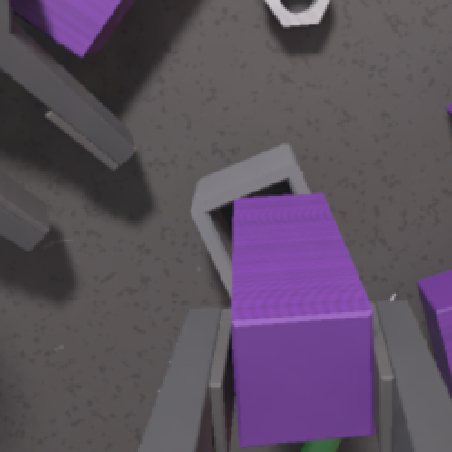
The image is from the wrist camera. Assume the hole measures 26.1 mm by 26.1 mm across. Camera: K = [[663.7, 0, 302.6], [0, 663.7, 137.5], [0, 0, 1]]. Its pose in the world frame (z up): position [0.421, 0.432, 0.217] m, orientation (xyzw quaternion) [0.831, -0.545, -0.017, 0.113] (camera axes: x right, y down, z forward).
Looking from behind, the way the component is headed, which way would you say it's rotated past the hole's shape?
Clockwise.

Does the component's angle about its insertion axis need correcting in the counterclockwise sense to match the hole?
Yes.

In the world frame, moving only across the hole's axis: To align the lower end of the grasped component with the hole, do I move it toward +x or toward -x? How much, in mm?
-x, 3.8 mm

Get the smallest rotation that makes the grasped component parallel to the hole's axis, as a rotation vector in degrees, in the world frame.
[0, 0, 0]

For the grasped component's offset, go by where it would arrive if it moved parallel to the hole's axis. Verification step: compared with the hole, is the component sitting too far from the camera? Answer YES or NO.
NO

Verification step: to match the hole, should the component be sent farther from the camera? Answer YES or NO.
YES

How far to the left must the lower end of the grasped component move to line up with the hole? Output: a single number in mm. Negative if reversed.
4.5

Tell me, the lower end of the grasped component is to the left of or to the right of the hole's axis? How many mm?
right, 4.5 mm

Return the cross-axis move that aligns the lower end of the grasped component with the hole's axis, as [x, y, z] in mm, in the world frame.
[-3.8, 3.0, 0.0]
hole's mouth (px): (264, 234)
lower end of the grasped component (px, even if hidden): (280, 237)
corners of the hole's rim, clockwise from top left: (208, 214), (288, 180), (319, 255), (242, 287)
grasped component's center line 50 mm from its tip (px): (294, 316)
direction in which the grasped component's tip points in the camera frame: [-0.09, -0.21, 0.97]
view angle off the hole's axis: 20°
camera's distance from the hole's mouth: 20.5 cm
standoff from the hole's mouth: 8.2 mm
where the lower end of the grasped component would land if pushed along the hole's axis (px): (278, 227)
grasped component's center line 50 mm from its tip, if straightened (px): (294, 316)
